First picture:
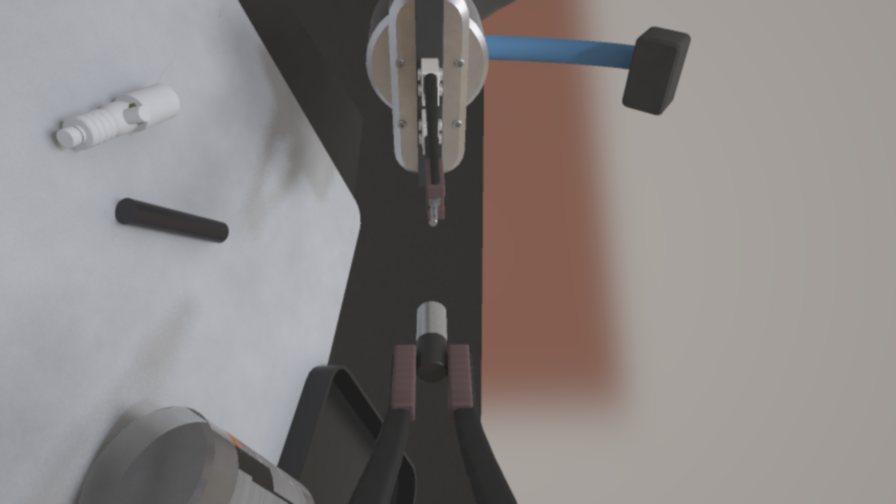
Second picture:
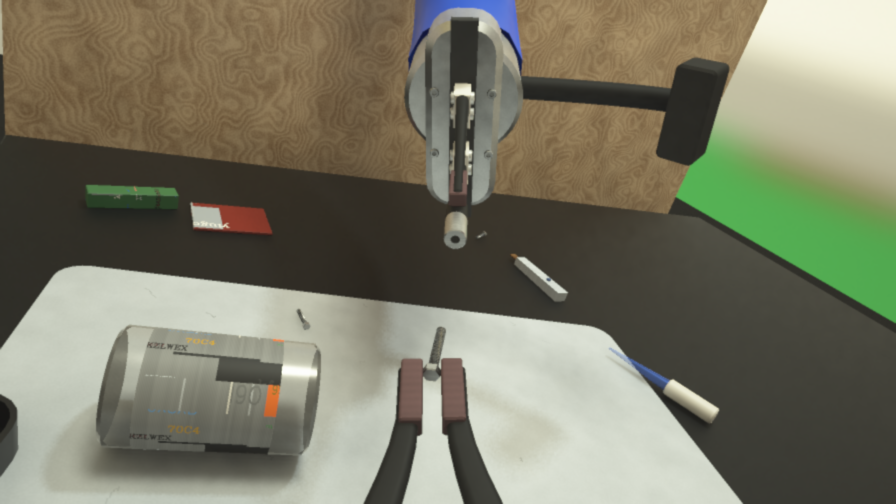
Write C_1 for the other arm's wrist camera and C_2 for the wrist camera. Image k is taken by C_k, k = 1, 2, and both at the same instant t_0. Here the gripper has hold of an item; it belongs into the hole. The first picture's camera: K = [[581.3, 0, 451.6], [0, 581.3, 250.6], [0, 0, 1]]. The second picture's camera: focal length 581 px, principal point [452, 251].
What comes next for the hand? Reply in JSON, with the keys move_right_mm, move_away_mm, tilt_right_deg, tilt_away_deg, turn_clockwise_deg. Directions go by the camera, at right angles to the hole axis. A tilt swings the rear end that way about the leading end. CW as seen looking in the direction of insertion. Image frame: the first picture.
{"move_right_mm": -0.6, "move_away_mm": -2.6, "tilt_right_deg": -2, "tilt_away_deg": -6, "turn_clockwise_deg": 0}
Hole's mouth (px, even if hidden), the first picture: [431, 311]
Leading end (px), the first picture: [432, 223]
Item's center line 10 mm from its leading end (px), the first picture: [433, 210]
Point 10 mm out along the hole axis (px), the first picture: [431, 289]
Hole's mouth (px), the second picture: [455, 239]
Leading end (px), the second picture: [441, 329]
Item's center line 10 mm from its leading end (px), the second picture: [436, 352]
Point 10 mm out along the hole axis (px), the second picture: [454, 254]
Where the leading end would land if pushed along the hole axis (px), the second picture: [448, 238]
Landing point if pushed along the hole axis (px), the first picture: [433, 317]
